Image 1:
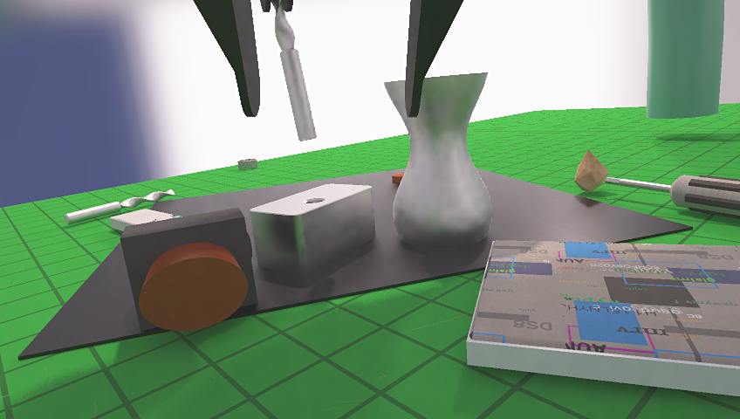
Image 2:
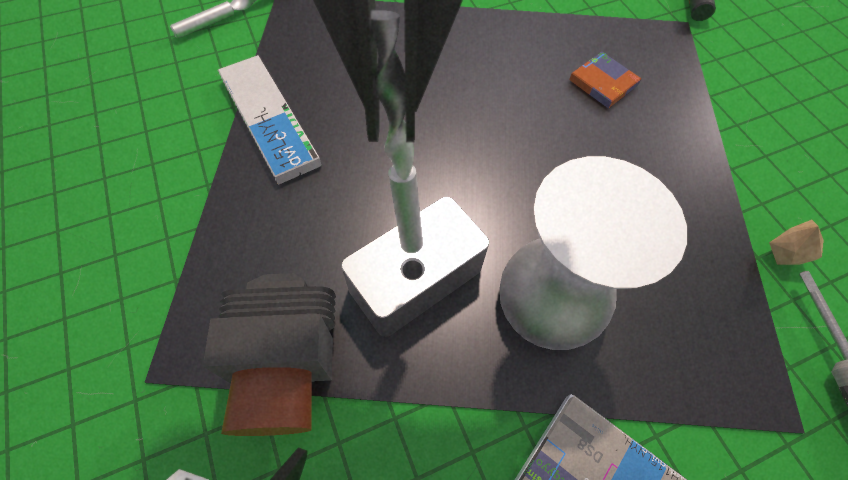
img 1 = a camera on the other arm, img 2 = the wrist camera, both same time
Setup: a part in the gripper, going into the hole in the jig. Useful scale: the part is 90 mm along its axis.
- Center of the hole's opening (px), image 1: (314, 200)
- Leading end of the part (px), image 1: (308, 140)
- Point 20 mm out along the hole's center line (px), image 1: (309, 159)
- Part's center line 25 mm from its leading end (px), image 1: (296, 85)
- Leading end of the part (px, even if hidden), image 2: (412, 245)
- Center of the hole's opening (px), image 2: (412, 268)
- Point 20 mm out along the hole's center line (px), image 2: (412, 247)
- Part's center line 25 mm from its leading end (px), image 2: (406, 202)
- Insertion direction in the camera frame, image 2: [-0.03, 0.47, 0.88]
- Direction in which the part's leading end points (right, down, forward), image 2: [0.05, 0.58, 0.81]
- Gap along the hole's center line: 29 mm
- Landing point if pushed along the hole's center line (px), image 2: (412, 276)
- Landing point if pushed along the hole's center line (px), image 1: (315, 202)
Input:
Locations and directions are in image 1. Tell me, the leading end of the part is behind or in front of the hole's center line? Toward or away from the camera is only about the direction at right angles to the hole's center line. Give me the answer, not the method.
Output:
In front
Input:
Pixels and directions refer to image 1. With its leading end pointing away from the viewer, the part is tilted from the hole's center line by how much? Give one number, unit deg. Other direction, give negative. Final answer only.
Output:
-6
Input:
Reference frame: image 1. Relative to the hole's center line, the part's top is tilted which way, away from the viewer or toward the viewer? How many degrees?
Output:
6° away
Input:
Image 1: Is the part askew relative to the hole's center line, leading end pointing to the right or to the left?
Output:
Right
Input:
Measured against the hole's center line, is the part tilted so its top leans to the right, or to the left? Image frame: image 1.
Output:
Left
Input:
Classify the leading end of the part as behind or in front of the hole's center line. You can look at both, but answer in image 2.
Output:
In front
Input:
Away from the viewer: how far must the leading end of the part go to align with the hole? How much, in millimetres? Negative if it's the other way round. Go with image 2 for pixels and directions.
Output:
+4
